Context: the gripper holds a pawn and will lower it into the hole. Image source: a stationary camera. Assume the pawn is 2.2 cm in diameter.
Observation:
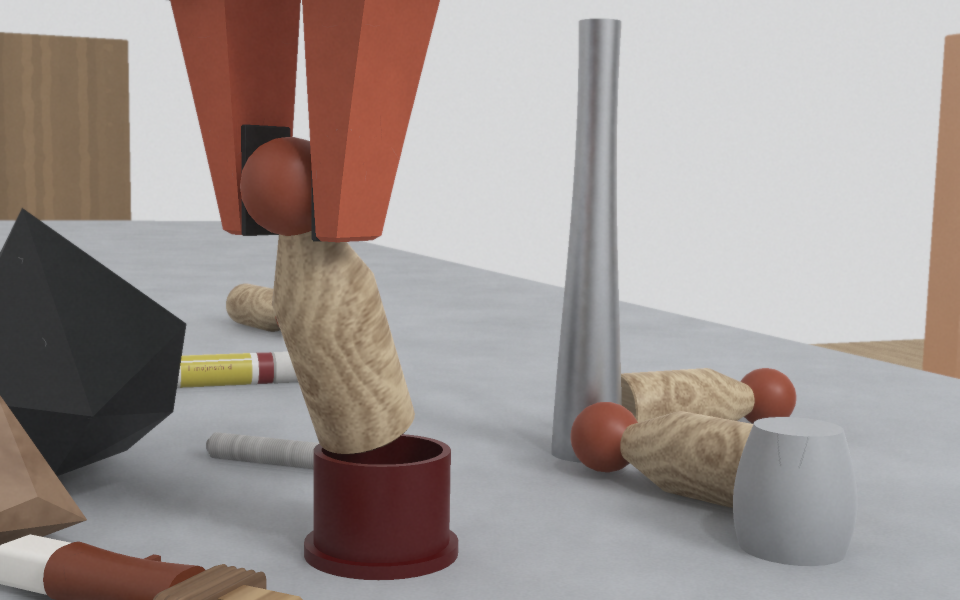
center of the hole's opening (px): x=382, y=449
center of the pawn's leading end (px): x=367, y=427
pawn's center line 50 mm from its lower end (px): x=300, y=219
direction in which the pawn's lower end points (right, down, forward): [0.23, 0.88, 0.41]
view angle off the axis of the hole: 76°
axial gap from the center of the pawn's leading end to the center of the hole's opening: 4 mm
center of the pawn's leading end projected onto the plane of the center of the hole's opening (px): x=367, y=446
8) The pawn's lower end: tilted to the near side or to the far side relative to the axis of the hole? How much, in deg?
far side, 17°
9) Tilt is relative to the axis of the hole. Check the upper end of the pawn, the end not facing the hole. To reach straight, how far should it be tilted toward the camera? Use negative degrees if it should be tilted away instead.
-17°
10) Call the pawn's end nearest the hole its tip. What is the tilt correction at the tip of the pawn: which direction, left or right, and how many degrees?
Left, 16°
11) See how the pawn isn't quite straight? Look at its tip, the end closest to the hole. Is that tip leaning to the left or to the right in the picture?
Right
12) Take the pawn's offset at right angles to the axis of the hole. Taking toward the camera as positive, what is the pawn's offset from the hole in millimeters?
-3 mm
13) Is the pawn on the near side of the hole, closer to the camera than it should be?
No
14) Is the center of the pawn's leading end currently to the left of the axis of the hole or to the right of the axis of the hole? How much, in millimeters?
left, 3 mm
